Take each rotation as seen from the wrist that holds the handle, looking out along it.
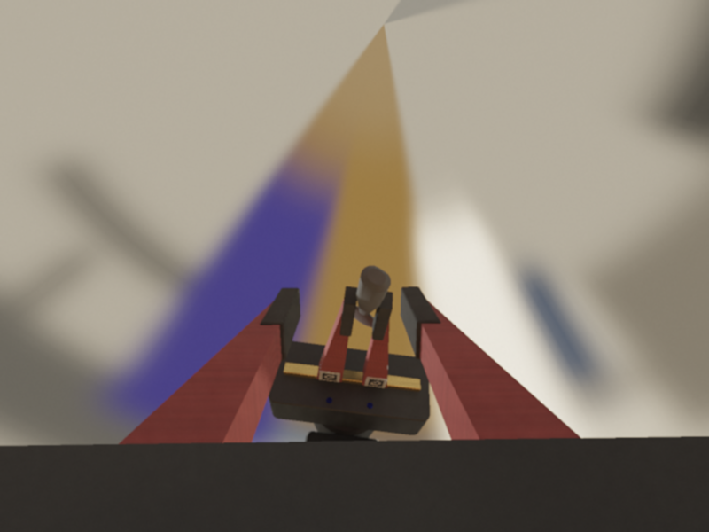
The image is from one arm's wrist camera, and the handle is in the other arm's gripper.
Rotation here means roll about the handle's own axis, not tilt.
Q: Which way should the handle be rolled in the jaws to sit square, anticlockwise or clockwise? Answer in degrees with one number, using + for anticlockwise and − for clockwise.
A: -27
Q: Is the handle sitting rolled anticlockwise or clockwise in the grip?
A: Anticlockwise
